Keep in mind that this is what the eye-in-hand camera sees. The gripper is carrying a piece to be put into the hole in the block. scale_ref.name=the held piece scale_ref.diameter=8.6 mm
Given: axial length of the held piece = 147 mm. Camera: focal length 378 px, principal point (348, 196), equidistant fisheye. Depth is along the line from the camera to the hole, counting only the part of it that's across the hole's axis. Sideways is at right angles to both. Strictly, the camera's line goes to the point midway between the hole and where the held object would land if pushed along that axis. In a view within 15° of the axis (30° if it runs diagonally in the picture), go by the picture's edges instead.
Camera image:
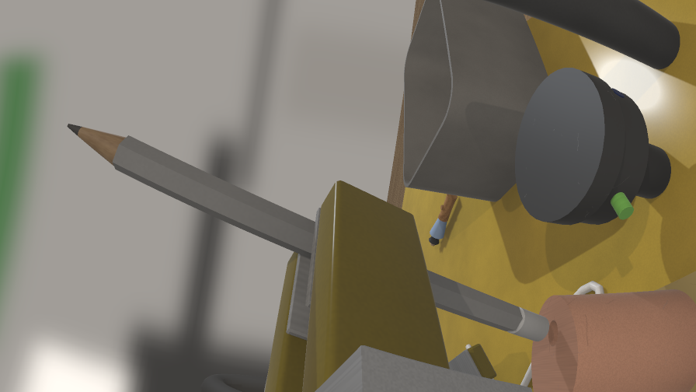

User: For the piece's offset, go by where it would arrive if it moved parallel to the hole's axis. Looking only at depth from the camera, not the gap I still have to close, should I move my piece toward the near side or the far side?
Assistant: Toward the far side.
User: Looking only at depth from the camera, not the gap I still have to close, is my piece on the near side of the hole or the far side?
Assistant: It's on the near side.
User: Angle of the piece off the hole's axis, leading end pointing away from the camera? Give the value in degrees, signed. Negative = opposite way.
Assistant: +31
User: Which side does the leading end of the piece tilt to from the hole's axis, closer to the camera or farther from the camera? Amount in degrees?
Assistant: 31 degrees farther
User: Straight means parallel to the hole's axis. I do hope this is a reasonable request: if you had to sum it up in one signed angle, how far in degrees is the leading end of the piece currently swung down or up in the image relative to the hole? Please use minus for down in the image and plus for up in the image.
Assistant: -13°
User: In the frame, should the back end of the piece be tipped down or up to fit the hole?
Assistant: down
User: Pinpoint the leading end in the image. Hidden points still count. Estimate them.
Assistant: (541, 329)
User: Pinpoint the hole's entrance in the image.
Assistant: (553, 333)
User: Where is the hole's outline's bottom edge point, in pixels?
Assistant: (552, 346)
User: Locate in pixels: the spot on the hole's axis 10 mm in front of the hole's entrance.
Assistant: (526, 334)
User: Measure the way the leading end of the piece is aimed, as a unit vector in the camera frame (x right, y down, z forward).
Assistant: [0.88, 0.41, 0.24]
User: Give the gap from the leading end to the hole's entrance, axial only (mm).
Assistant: 6
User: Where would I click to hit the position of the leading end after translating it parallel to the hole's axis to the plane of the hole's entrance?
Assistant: (556, 328)
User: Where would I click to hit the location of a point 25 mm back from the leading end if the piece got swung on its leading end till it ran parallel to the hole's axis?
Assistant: (468, 330)
